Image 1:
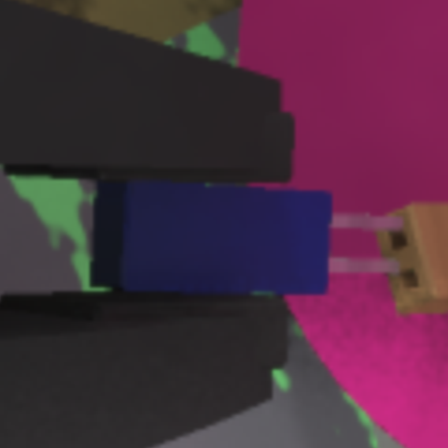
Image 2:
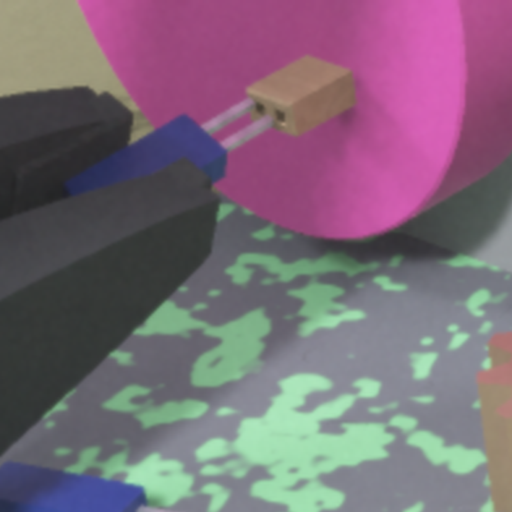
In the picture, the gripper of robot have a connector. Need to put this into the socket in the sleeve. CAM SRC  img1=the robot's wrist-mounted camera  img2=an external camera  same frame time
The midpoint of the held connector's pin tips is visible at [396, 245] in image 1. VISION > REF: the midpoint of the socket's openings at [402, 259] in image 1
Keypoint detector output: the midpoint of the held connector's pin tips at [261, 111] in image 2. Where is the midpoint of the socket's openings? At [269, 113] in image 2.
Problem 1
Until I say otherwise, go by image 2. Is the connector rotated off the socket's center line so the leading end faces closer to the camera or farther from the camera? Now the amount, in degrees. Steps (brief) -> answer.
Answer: Leading end at [261, 111]
10 mm back along its center line: [200, 147]
If it were straight, that would be at [202, 143]
The difference has a component of 4.8 px farther from the camera
At about 4.69 px/mm, that's 4.8 / 4.69 = 1.0 mm
Its rear end leans asin(1.0 / 10) = 6° that way, so its leading end points closer to the camera
=> 6° closer
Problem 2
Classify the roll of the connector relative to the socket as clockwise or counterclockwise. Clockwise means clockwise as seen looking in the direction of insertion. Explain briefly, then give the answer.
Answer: Across its leading end, its midline runs from [248, 100] to [273, 122]
Matched to the socket, that would run from [249, 106] to [273, 116]
So it's rolled about 23° clockwise
=> clockwise
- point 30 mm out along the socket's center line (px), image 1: [125, 265]
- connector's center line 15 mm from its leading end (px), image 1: [254, 239]
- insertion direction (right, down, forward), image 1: [0.72, 0.01, 0.69]
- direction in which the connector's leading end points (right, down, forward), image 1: [0.79, 0.04, 0.61]
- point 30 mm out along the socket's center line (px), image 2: [91, 210]
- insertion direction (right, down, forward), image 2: [0.65, -0.49, 0.58]
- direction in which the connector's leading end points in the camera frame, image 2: [0.69, -0.53, 0.49]
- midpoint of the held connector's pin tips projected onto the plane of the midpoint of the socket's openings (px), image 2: [262, 110]
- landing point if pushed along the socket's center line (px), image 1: [398, 245]
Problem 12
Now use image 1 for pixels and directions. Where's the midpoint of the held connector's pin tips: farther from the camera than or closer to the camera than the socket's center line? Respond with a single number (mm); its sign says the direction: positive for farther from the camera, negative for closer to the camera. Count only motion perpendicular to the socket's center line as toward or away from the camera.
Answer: 0.3
